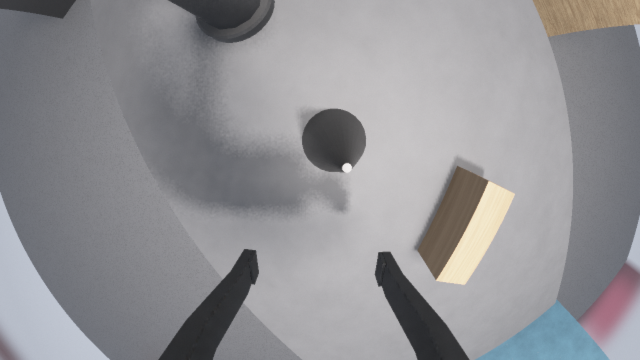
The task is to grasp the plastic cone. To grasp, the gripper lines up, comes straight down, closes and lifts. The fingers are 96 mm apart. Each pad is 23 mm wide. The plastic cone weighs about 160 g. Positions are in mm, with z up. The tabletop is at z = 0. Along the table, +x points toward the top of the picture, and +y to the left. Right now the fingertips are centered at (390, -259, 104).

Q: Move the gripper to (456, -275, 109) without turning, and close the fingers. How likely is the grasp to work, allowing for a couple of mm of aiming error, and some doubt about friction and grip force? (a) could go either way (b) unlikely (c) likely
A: b
